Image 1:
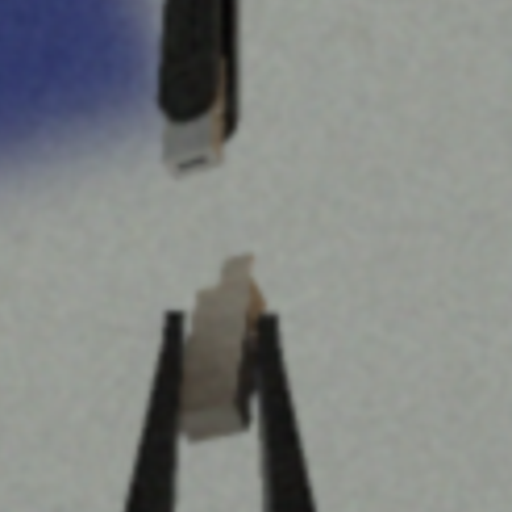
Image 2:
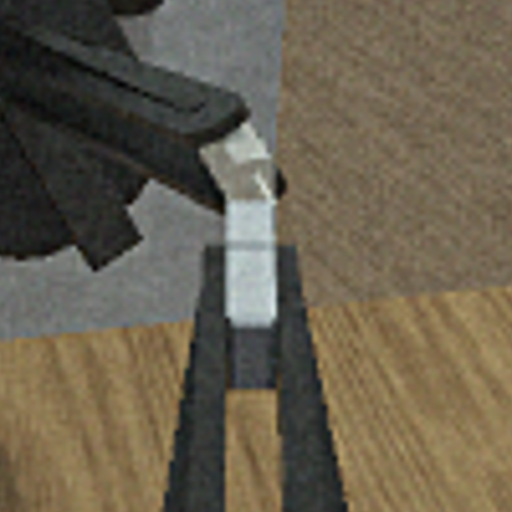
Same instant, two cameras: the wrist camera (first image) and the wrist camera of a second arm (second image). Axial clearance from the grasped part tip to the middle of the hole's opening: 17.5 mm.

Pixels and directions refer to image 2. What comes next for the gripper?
Swing the grasped part's back end 14.3° right, pivoting on its tip. Twist it 2.3° counterclockwise, as seen from its back end. Shift the grasped part 3 mm left and 6 mm to the near side. Then slide it straight in.
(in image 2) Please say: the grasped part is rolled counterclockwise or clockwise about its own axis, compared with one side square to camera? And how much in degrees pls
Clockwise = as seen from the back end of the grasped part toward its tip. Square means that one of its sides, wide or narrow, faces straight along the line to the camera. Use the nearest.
Can't tell exactly from this view: probably between 4.0° counterclockwise and 39.0° counterclockwise. A closer look or another angle would help.
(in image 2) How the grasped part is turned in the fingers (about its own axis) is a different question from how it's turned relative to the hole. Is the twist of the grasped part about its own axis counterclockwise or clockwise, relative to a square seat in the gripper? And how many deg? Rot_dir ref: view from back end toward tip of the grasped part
Hard to tell from this view: somewhere between 2.0° clockwise and 32.0° counterclockwise. I'd look again from closer, or from another side.
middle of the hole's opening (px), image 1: (192, 163)
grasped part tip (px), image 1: (238, 257)
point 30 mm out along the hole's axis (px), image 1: (185, 332)
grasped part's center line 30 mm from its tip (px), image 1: (211, 420)
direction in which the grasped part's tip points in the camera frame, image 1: [0.11, -0.51, 0.85]
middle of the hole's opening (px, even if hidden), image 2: (249, 236)
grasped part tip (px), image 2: (273, 216)
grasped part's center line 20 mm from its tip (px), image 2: (232, 153)
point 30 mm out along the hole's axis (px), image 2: (247, 130)
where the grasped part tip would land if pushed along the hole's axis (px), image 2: (277, 288)
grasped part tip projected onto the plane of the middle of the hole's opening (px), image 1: (238, 164)
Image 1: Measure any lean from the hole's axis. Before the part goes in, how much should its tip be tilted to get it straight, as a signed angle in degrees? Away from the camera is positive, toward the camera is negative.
-12.9°
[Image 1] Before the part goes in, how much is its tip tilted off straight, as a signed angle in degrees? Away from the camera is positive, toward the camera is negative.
+12.9°
